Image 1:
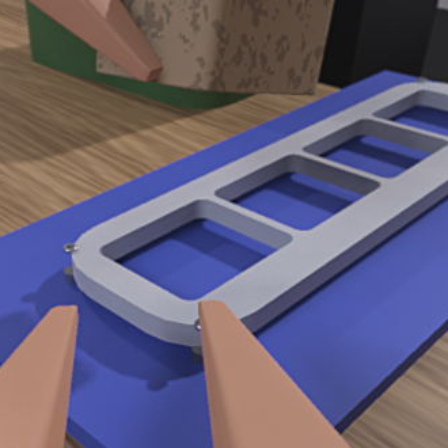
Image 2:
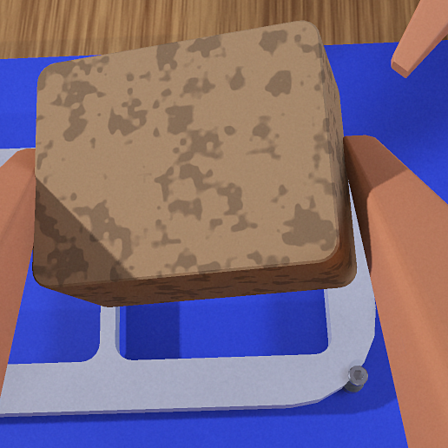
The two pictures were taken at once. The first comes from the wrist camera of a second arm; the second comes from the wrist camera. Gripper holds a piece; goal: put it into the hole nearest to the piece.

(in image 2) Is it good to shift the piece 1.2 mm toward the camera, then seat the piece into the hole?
No. Swing the piece's top 14.5° right and 4.6° away from the camera, pivoting on its bottom. Then make that move, and slide it straight in.
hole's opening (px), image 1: (197, 243)
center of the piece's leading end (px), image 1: (207, 83)
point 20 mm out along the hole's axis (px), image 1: (199, 181)
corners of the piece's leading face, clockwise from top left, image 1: (90, 71), (209, 78), (318, 95), (204, 91)
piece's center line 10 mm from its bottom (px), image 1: (213, 40)
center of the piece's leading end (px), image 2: (215, 193)
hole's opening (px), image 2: (220, 271)
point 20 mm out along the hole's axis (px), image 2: (218, 245)
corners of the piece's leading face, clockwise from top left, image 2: (94, 114), (338, 77), (359, 286), (94, 309)
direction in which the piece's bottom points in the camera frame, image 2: [0.28, 0.29, 0.91]
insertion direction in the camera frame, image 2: [0.04, 0.39, 0.92]
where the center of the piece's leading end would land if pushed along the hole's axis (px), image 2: (220, 266)
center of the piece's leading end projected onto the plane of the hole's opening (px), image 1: (200, 245)

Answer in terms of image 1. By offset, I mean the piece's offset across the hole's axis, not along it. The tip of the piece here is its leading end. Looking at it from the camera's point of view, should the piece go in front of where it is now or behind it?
behind

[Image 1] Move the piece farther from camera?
Yes

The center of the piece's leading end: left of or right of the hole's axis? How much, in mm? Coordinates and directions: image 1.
0.9 mm right

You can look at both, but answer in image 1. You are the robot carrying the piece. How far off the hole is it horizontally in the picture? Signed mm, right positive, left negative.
+0.9 mm
